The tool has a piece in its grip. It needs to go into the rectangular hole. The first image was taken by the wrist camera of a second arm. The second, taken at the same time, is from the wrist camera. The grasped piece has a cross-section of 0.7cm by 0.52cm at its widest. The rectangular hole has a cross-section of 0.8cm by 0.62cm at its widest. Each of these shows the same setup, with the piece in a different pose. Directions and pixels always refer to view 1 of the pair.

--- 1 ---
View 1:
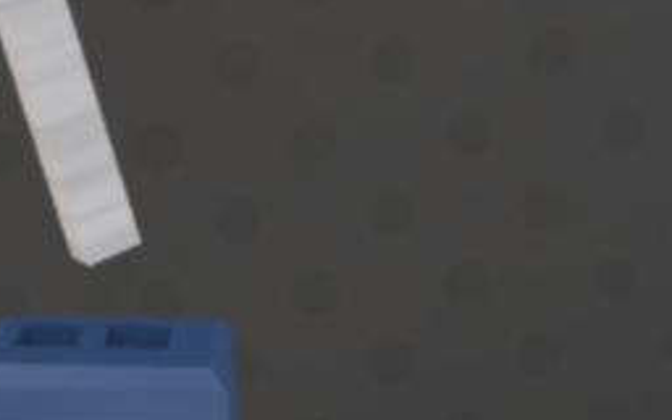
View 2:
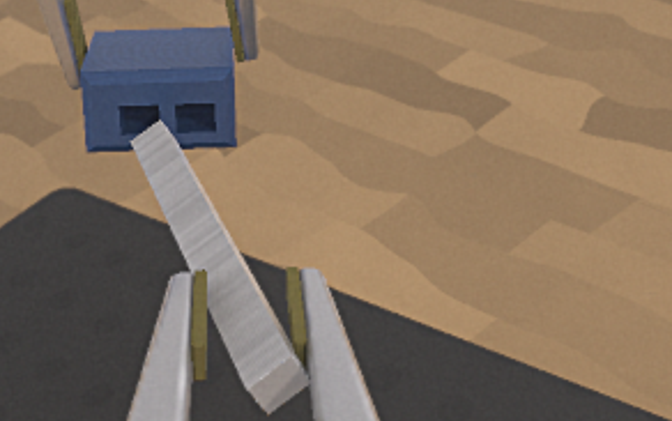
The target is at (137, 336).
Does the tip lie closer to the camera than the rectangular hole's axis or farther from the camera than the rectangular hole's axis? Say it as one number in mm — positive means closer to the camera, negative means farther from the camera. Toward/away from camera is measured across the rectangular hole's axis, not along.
0

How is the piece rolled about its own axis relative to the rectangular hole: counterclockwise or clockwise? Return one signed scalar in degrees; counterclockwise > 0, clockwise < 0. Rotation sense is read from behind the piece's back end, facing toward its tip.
+31.4

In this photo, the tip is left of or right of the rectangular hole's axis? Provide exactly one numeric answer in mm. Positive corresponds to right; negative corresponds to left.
-3

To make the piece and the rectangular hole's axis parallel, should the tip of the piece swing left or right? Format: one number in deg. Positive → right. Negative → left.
-14.1

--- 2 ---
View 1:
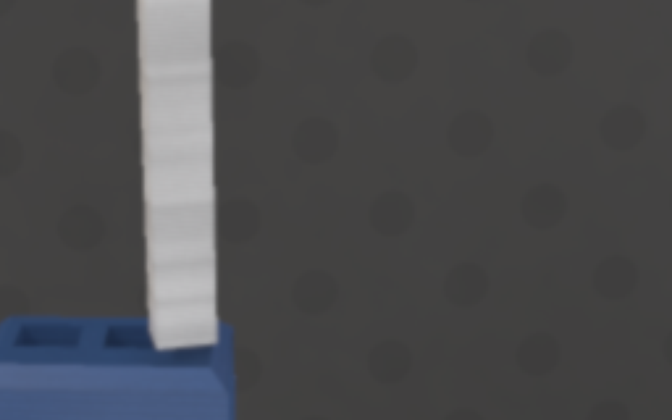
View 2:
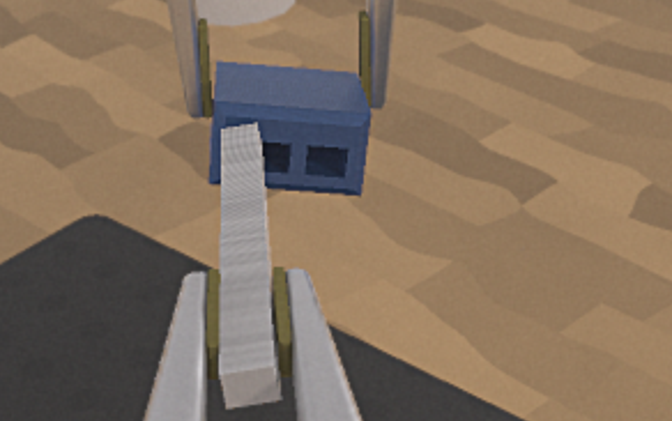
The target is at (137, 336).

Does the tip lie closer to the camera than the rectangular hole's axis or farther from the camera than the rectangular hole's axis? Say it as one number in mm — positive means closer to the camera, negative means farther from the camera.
+5

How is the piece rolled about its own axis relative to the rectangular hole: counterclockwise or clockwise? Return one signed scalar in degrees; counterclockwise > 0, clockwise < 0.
+14.9

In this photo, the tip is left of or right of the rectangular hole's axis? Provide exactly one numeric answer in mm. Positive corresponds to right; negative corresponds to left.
+5

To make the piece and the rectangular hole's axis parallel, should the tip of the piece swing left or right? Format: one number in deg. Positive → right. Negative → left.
0.0

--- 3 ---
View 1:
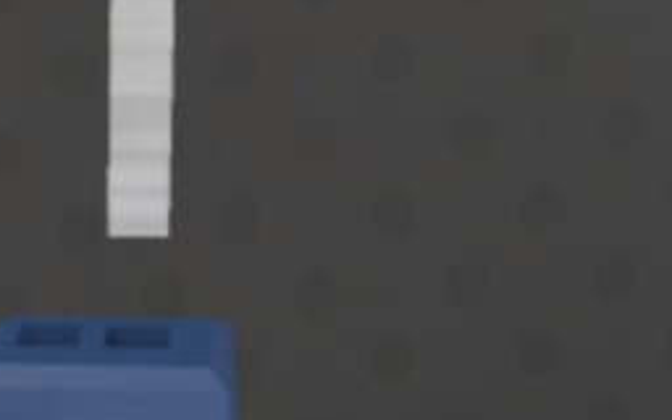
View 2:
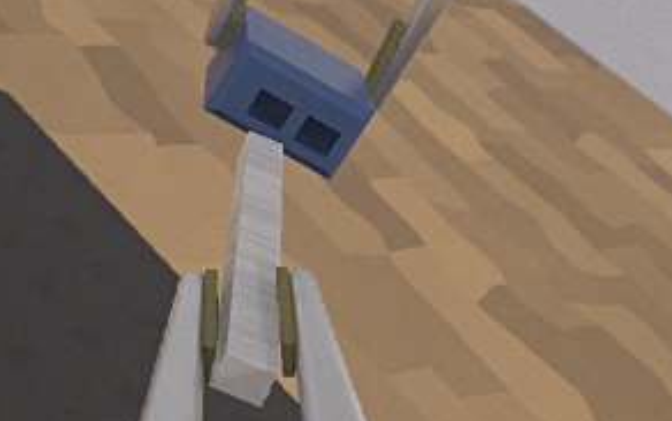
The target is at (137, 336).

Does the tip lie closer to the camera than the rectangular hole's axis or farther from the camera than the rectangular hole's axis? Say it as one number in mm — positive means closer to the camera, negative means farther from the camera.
-4

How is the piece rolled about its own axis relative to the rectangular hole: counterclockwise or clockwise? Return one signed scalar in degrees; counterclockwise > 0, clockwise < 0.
+7.4

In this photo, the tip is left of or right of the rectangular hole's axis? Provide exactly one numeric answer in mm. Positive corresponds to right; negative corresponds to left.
+1

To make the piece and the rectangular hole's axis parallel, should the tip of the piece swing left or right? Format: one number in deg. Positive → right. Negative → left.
+2.9
